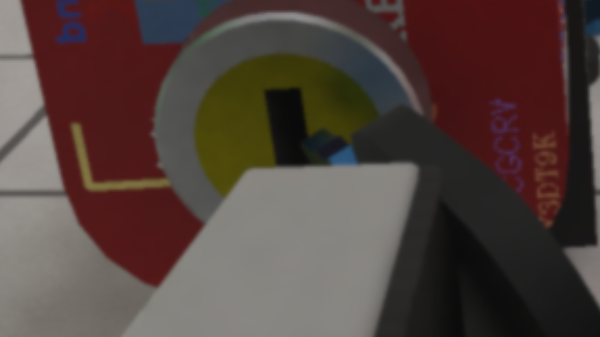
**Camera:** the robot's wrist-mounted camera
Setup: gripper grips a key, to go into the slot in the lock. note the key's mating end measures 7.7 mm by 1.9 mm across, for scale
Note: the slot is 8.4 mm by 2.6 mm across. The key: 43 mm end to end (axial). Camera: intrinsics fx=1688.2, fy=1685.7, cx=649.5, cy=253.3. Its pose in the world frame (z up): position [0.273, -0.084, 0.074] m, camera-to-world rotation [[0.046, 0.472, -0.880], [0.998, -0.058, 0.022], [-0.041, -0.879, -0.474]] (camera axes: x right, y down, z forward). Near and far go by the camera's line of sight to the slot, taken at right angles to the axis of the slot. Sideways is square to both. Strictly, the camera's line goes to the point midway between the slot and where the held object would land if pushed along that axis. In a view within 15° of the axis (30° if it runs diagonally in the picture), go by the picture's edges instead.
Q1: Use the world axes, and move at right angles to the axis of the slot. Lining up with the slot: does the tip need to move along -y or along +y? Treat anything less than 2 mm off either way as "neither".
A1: -y
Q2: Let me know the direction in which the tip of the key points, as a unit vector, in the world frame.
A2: [-0.88, -0.47, -0.01]
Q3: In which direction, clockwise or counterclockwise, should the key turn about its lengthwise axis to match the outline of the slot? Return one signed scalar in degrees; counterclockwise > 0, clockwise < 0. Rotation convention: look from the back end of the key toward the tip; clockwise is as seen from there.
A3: -18.6
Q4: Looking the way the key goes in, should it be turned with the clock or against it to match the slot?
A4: With it
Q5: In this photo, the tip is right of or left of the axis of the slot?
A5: Right
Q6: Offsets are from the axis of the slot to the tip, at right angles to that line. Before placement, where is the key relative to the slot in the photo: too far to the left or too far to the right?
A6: It's too far to the right.
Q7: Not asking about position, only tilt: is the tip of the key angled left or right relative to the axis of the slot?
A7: Left
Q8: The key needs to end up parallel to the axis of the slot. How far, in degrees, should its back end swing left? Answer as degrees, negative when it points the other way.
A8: 25.1
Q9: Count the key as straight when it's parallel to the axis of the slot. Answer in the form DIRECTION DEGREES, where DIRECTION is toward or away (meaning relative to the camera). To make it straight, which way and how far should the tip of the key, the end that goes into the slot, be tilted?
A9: toward 12.8
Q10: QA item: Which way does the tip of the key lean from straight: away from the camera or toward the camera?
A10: The tip leans 12.8° away from the camera.
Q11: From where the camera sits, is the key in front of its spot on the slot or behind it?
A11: in front
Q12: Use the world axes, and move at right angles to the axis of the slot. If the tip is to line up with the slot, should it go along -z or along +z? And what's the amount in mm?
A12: 1.7 mm -z
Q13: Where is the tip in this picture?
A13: (318, 148)
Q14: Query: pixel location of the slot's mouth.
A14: (290, 142)
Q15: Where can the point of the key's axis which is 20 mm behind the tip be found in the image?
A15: (437, 258)
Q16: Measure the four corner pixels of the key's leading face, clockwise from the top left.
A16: (299, 142), (323, 127), (337, 154), (313, 168)
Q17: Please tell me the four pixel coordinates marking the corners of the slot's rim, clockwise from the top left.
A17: (263, 89), (301, 87), (316, 193), (280, 195)
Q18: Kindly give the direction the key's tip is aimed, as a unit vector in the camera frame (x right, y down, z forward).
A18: [-0.51, -0.38, 0.77]
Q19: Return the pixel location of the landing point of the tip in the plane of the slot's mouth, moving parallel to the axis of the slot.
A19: (327, 118)
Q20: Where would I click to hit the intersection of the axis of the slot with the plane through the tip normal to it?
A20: (280, 172)
